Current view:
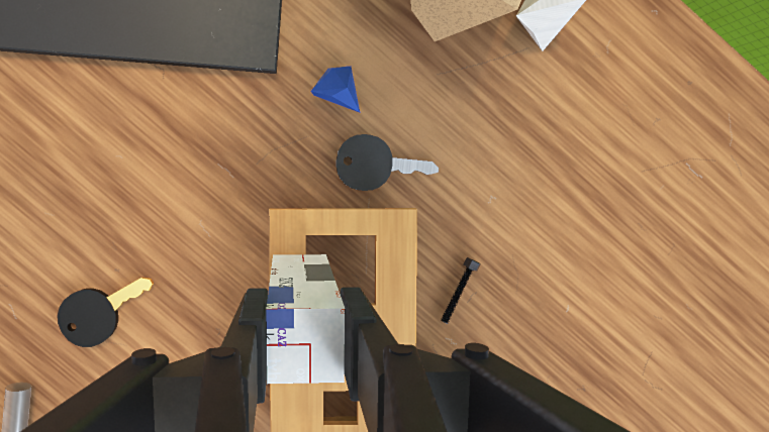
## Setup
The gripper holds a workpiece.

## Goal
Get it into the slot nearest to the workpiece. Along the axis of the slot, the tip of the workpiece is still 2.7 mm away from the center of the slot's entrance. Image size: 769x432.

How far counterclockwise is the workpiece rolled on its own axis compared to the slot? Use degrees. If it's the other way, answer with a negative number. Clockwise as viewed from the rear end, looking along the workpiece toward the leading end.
0

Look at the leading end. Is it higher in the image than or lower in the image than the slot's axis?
Lower

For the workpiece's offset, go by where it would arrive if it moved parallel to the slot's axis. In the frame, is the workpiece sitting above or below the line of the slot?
Below

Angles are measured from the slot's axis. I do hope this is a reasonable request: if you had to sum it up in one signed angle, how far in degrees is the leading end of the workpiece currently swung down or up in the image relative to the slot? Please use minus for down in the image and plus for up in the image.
+5°

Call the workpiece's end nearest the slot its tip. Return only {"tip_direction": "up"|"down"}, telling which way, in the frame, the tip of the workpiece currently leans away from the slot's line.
{"tip_direction": "up"}

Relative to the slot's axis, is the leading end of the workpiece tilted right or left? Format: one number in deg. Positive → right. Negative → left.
-2

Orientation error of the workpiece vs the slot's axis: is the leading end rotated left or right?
Left

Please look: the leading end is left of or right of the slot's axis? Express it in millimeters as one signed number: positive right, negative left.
-17

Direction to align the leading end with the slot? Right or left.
Right
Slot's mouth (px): [340, 270]
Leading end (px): [299, 280]
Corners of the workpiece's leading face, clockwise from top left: [273, 255], [326, 254], [325, 305], [273, 306]
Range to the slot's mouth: 20.4 cm
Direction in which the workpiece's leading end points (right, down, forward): [-0.04, -0.13, 0.99]
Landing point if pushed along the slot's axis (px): [299, 279]
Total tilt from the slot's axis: 6°
